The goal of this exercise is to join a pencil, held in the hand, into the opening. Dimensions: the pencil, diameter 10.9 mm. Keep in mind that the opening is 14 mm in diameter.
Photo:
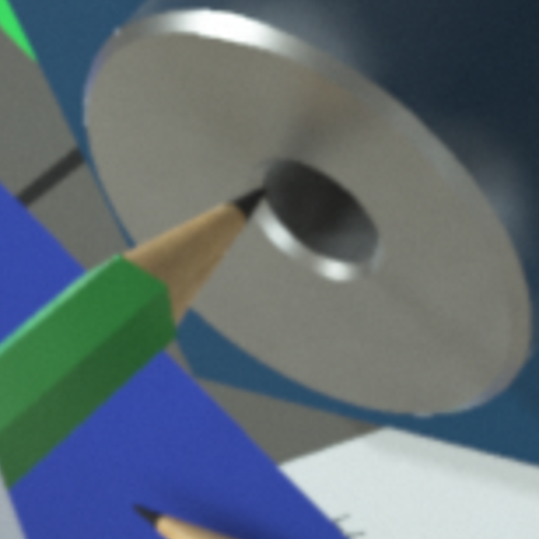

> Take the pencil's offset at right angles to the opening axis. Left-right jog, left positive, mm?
-5.8 mm
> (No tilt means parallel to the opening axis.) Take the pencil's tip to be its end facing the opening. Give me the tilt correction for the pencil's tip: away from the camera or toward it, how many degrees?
Toward the camera, 18°
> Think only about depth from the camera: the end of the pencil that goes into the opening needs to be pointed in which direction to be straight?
Toward the camera
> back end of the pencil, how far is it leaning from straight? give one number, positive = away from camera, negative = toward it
-18°
